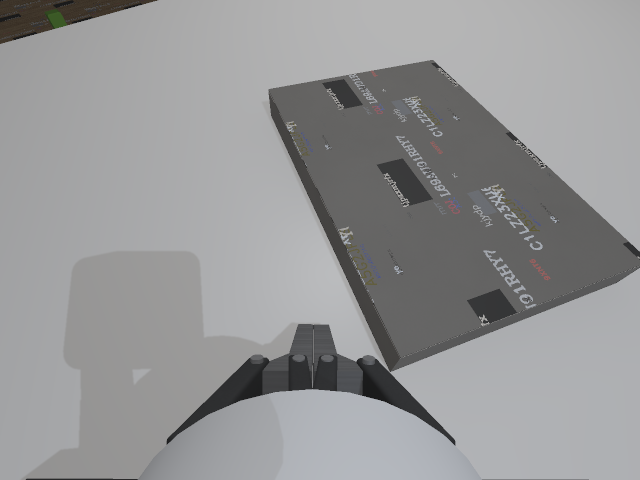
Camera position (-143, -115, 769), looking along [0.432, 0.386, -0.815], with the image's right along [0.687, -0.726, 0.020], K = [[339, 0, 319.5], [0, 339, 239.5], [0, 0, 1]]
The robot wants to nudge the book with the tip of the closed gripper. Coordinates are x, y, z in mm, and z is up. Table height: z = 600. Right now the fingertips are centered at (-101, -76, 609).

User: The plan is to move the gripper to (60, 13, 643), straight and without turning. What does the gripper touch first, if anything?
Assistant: The book

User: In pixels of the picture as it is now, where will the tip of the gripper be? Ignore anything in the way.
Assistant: (382, 72)
